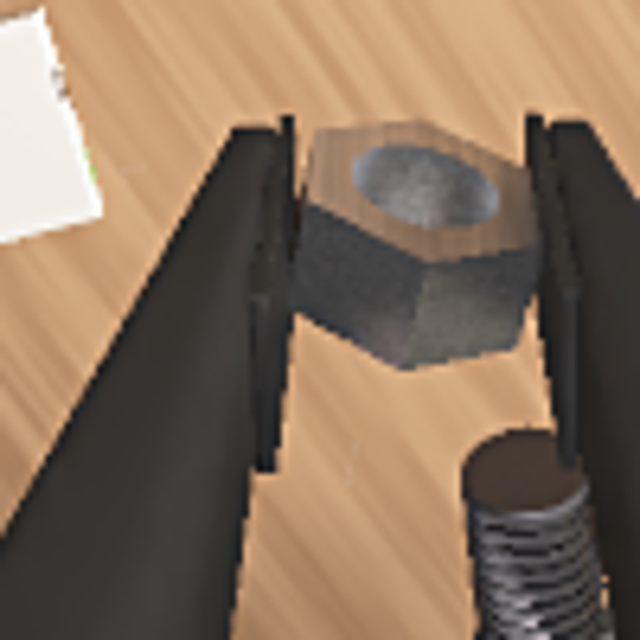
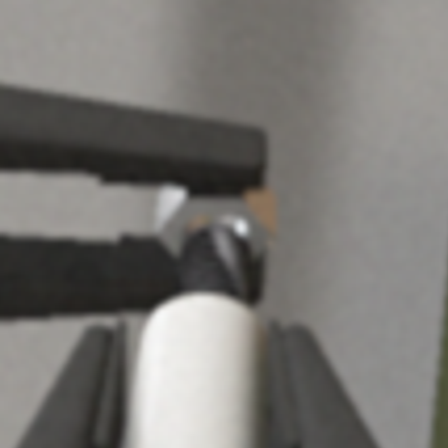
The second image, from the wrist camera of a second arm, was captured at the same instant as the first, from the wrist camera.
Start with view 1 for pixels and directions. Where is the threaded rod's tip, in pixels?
(525, 468)
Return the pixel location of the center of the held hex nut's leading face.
(400, 290)
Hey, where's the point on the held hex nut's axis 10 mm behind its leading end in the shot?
(424, 186)
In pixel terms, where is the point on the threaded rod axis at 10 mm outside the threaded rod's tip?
(516, 371)
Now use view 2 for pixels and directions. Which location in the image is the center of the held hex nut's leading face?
(215, 236)
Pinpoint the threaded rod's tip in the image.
(216, 252)
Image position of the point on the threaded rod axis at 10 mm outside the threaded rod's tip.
(219, 220)
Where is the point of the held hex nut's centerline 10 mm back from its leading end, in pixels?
(217, 196)
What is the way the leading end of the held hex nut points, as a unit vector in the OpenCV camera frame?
[-0.05, 0.65, -0.75]
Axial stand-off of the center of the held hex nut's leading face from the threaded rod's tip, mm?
19.8 mm
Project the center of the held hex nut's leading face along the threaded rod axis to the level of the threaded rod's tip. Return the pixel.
(209, 300)
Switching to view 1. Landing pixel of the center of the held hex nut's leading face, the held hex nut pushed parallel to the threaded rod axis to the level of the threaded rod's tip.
(423, 486)
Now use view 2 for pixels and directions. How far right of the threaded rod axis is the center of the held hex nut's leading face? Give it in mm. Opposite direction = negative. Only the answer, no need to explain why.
-0.4
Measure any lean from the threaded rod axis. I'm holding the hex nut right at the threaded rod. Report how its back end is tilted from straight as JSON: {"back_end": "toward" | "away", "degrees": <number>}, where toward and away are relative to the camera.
{"back_end": "toward", "degrees": 18}
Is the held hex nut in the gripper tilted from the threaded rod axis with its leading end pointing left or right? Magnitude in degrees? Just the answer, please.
2° right
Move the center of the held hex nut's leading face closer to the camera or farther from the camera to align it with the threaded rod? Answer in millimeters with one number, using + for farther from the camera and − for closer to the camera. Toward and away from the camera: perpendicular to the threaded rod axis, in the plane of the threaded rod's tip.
-9.1
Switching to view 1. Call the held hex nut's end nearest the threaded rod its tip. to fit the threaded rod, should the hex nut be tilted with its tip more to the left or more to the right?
right
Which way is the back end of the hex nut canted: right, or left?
It's canted right.
